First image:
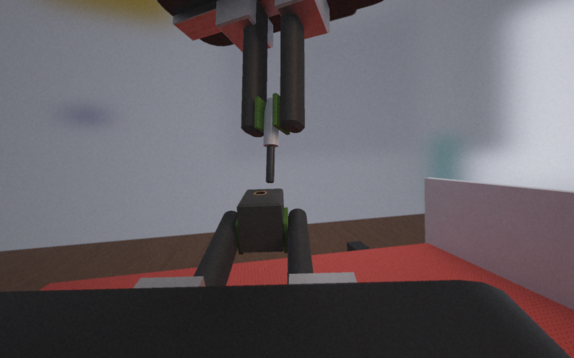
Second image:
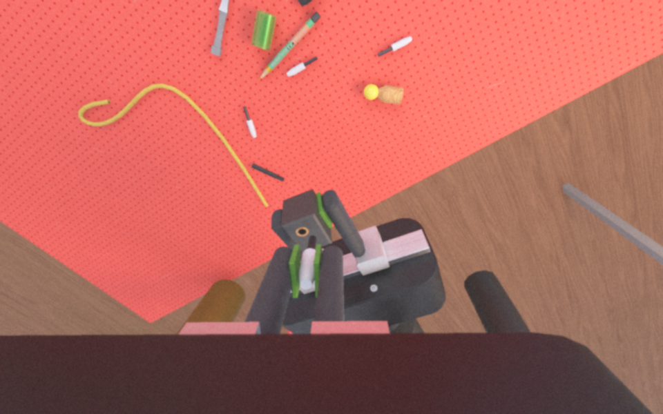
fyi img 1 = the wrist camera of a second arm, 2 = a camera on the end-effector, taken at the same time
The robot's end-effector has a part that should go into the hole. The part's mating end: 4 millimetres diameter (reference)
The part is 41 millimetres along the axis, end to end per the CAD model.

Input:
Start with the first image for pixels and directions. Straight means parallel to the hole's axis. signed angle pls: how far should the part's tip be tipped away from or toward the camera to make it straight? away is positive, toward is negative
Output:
+19°
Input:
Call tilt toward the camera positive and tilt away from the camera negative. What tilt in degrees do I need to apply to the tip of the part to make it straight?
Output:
-19°
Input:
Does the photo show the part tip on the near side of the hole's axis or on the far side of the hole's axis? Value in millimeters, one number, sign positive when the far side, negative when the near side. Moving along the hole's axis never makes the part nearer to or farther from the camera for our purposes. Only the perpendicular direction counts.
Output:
-3
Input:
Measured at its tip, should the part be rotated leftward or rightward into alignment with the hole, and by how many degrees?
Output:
Rightward, 5°
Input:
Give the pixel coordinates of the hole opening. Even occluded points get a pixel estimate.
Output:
(260, 193)
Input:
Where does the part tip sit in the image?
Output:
(269, 182)
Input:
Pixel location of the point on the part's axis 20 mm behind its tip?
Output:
(270, 141)
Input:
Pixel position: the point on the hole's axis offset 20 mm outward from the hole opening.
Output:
(257, 152)
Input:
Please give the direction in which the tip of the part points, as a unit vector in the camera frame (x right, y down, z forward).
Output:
[-0.02, 0.99, -0.10]
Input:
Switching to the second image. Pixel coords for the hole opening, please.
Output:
(302, 231)
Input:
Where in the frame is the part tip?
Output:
(312, 238)
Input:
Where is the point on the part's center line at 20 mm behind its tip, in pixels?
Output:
(310, 257)
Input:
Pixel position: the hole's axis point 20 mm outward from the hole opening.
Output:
(302, 260)
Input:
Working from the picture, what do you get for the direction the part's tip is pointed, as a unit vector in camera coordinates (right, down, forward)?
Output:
[0.01, -0.35, 0.94]
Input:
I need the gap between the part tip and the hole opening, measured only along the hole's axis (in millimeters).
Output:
5
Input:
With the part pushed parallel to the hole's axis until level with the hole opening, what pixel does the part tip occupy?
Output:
(312, 231)
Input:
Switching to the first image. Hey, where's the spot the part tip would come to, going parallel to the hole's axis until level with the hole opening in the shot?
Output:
(270, 193)
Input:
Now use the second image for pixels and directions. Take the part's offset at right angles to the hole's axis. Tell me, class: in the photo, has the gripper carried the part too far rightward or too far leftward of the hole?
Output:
It has carried it too far rightward.
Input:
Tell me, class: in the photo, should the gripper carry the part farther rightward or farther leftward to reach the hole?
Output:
It should carry it farther leftward.
